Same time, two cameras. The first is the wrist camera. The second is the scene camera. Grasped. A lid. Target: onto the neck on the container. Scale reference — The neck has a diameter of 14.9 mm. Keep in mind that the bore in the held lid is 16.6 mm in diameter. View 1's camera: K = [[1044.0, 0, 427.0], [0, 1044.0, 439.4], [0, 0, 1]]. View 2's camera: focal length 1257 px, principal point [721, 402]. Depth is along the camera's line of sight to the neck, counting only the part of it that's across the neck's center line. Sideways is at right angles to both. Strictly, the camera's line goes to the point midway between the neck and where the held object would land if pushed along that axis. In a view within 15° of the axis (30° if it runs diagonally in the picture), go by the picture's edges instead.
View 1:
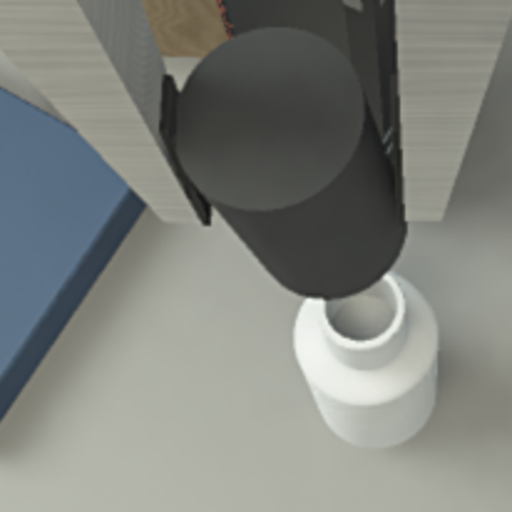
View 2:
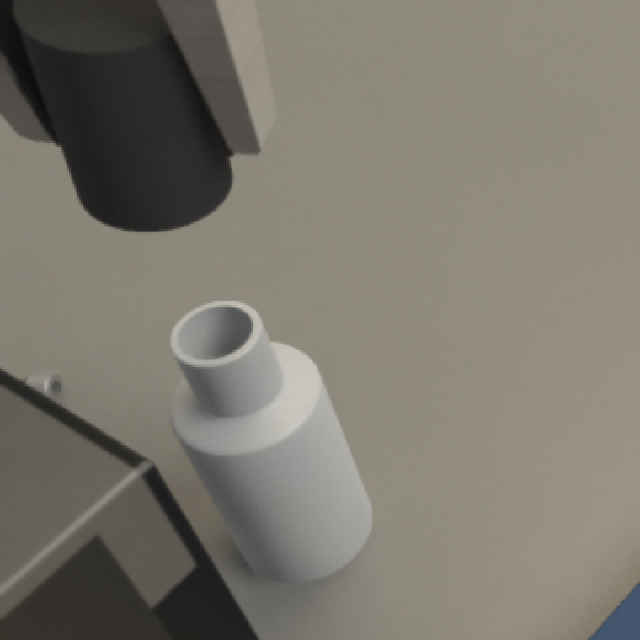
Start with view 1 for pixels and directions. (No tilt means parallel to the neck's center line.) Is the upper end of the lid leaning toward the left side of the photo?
Yes
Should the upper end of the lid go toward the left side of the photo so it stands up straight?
No
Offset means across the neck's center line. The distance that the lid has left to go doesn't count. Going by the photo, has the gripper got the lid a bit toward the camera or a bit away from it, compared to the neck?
A bit away from the camera, 0.8 mm.
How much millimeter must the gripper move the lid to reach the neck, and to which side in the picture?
1.9 mm to the right
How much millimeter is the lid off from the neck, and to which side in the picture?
1.9 mm to the left
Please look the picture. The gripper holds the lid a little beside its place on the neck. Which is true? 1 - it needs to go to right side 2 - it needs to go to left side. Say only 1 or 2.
1
